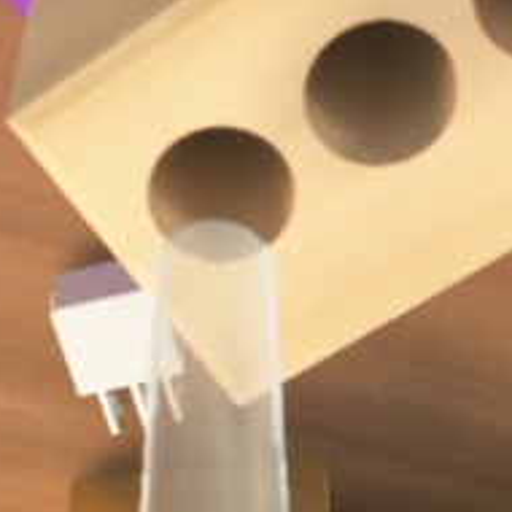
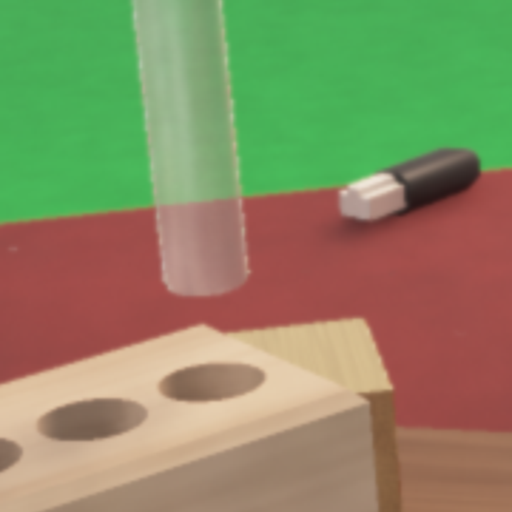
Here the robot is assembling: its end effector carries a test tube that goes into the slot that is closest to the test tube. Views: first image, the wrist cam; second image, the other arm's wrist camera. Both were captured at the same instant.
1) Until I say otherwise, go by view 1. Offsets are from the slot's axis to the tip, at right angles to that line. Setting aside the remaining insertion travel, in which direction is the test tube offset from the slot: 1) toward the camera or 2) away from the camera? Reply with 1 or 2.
2
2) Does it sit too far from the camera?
Yes.
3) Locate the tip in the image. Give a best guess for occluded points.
[214, 269]
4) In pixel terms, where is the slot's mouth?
[221, 195]
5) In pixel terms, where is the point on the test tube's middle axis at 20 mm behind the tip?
[214, 386]
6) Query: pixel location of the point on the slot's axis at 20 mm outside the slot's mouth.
[221, 298]
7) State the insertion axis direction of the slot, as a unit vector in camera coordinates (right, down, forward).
[0.00, -0.63, 0.77]
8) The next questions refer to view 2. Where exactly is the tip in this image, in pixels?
[207, 283]
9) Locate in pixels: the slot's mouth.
[211, 381]
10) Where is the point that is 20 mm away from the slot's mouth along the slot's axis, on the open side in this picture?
[196, 239]
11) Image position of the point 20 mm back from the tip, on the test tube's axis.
[191, 137]
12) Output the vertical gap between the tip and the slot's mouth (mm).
13.6
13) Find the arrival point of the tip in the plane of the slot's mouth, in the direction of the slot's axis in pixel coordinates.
[217, 379]
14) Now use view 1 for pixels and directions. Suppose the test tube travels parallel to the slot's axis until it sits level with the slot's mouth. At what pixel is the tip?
[214, 201]
